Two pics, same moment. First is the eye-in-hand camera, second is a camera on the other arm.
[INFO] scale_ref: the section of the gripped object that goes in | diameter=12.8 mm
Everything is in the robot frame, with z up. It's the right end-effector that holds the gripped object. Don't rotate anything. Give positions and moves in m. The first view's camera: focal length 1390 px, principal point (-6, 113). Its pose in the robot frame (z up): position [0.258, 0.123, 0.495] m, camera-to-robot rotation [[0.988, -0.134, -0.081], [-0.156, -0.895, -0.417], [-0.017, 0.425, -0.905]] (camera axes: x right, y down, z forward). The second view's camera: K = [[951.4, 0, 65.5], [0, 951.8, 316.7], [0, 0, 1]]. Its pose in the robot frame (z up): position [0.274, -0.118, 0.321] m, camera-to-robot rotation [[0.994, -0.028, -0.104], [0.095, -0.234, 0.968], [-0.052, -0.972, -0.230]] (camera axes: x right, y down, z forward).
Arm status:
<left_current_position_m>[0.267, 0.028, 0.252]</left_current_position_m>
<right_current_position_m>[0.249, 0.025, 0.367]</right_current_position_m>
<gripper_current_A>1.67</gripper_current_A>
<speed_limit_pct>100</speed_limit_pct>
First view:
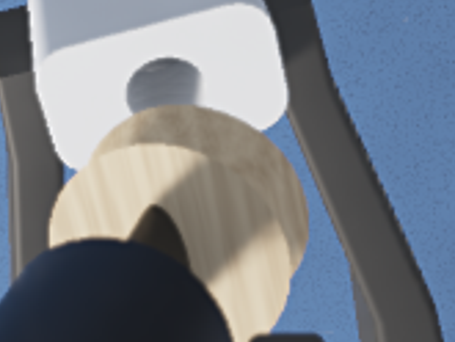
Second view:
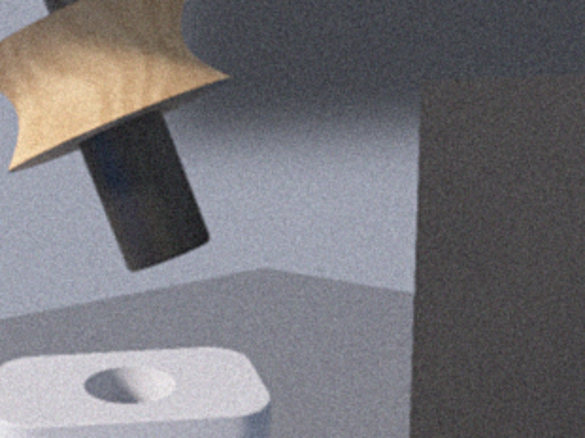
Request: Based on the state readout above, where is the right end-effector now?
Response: [0.249, 0.025, 0.367]
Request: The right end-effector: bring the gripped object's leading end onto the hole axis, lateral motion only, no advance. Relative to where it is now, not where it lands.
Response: [-0.006, 0.001, 0.000]
